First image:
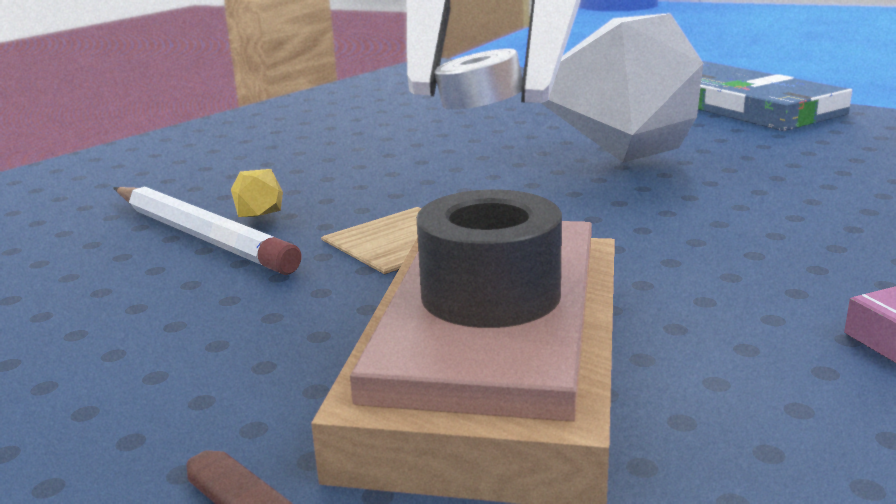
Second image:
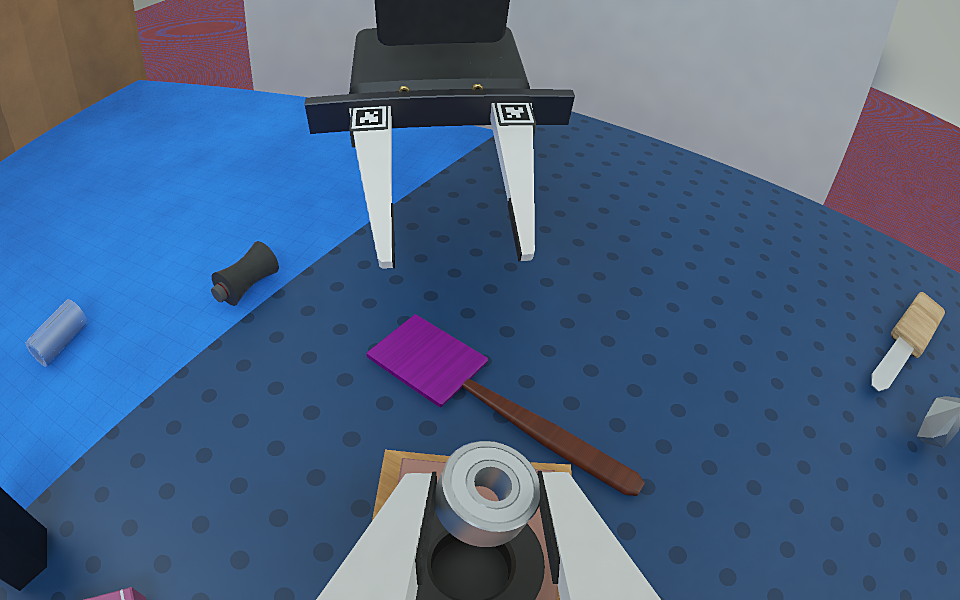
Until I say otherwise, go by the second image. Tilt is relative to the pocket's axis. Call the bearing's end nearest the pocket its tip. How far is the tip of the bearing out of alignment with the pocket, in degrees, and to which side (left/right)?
11 degrees, left
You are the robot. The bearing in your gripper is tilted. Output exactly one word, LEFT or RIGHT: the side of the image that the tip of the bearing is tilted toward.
LEFT
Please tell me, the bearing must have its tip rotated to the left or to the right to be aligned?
To the right.
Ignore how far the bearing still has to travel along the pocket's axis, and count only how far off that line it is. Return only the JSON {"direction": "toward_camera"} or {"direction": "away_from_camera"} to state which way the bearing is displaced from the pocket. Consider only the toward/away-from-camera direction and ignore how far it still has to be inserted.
{"direction": "away_from_camera"}
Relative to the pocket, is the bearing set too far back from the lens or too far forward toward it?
Too far back from the lens, 2 mm.
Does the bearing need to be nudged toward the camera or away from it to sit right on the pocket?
Toward it
